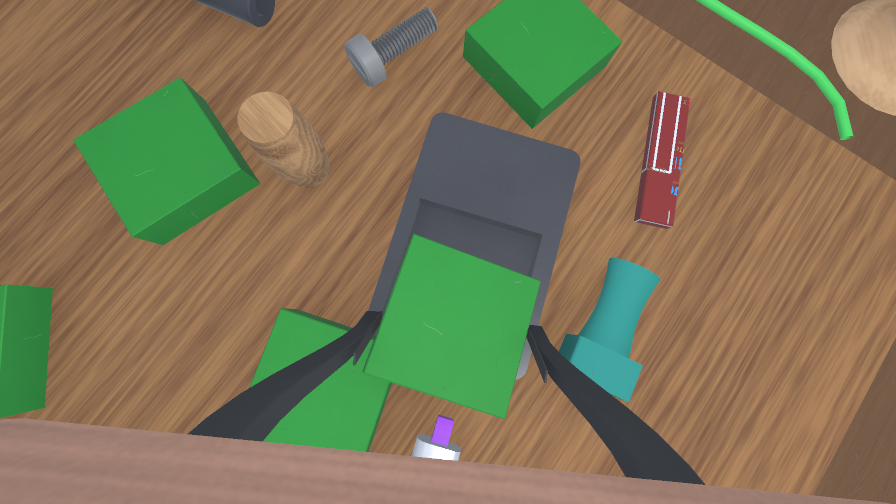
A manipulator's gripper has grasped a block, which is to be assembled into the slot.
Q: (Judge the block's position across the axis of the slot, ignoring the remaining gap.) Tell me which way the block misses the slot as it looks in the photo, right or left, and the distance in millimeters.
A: Left, 7 millimeters
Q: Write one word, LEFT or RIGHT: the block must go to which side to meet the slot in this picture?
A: RIGHT
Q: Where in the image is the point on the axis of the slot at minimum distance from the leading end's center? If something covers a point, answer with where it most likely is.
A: [464, 275]
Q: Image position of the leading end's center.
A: [446, 326]
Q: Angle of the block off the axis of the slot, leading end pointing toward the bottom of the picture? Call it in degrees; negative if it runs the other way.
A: 4
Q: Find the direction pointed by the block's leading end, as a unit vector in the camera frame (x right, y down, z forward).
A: [-0.20, 0.22, 0.95]
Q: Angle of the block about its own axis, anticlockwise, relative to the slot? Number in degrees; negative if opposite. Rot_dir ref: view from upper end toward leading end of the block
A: -2
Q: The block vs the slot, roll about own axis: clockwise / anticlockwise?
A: Clockwise
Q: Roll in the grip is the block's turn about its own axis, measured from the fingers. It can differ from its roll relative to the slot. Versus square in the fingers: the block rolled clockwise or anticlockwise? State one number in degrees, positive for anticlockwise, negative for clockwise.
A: -13
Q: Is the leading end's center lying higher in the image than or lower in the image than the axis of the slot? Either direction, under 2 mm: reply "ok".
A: Lower
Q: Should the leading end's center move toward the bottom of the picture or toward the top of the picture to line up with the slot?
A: Up
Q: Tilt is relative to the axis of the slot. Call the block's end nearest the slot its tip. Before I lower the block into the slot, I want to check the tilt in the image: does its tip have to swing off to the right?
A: Yes
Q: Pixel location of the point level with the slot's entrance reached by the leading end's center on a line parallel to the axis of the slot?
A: [446, 326]
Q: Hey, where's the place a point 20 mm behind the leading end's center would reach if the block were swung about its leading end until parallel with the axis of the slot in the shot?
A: [448, 327]
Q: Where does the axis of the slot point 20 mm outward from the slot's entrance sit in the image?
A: [465, 272]
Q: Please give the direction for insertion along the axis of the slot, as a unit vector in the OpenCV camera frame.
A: [-0.03, 0.16, 0.99]
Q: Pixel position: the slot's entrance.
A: [462, 277]
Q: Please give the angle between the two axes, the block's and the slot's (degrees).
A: 11 deg
